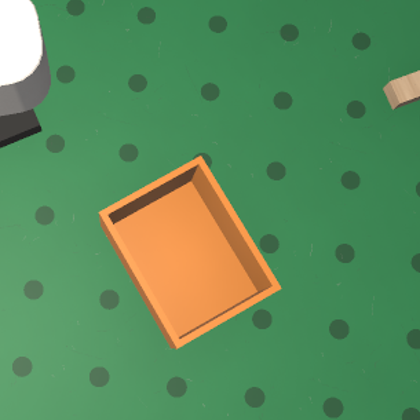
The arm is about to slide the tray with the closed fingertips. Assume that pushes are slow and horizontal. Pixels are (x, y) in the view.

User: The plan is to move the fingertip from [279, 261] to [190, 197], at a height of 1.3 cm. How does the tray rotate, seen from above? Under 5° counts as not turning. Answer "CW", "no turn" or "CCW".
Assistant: CCW

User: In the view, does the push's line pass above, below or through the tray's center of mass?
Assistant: Above it

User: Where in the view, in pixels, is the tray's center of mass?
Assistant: [184, 256]

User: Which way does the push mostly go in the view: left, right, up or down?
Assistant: left
